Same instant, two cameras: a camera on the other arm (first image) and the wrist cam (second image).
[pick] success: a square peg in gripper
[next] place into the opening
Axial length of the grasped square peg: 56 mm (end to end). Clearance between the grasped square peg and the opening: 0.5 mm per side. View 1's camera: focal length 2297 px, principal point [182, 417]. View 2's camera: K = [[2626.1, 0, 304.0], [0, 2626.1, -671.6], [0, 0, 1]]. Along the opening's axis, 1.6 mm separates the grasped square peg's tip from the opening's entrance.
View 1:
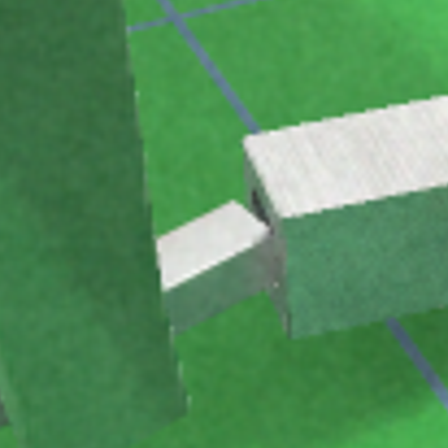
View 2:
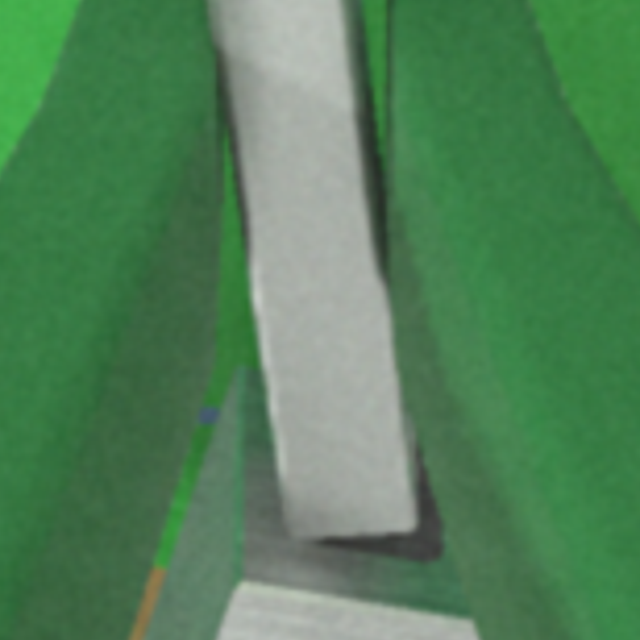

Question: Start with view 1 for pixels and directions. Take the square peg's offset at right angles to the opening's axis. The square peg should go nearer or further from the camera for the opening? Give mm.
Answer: Further, 1.9 mm.
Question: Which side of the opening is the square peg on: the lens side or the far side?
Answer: the lens side
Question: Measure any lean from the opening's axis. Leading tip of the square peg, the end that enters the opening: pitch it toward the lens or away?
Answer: Toward the lens
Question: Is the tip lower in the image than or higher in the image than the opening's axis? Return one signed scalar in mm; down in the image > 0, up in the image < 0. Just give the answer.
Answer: 0.2
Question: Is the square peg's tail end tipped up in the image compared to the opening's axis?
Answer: No
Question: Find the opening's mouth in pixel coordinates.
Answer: [264, 238]
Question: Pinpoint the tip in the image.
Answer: [253, 242]
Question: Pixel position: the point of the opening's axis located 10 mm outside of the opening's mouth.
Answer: [177, 256]
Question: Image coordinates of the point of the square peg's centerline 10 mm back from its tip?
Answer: [180, 280]
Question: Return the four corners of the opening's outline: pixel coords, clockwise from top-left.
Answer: [251, 184], [273, 227], [277, 292], [256, 248]
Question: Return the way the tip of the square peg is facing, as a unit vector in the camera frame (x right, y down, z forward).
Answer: [0.81, -0.44, 0.38]
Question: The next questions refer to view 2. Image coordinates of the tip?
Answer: [352, 481]
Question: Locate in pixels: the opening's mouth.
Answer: [370, 491]
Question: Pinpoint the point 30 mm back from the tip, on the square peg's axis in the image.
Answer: [297, 79]
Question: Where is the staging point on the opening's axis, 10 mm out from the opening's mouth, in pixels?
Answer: [415, 373]
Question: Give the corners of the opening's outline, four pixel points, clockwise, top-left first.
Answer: [298, 420], [436, 445], [445, 566], [300, 541]
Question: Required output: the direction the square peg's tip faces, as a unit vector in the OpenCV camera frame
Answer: [0.11, 0.91, 0.39]
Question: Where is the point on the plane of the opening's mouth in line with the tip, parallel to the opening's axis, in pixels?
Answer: [345, 500]
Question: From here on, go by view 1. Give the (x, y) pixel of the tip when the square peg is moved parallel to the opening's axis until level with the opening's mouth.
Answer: [267, 239]
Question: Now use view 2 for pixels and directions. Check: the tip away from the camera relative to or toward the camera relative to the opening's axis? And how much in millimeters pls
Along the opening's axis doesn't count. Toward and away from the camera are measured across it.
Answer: Toward, 1.4 mm
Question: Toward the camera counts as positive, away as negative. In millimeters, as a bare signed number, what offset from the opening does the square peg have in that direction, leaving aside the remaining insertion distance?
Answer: 1.4
